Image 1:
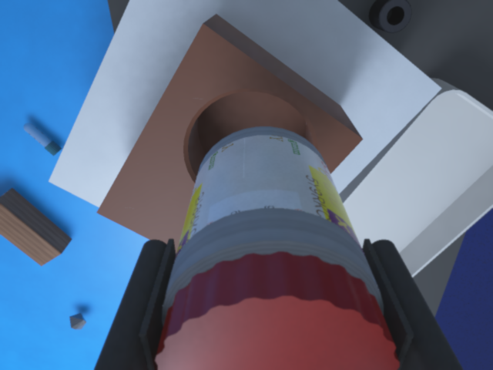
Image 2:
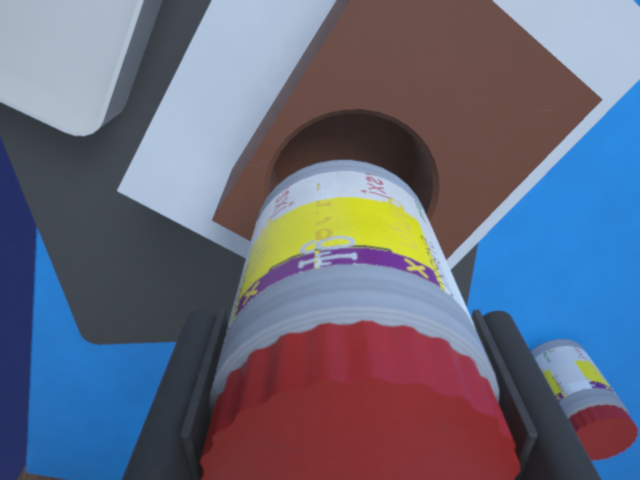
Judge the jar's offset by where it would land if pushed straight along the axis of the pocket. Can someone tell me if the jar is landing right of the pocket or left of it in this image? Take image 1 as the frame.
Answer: It's landing right of it.
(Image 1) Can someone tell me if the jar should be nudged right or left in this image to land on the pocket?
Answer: It should be nudged left.
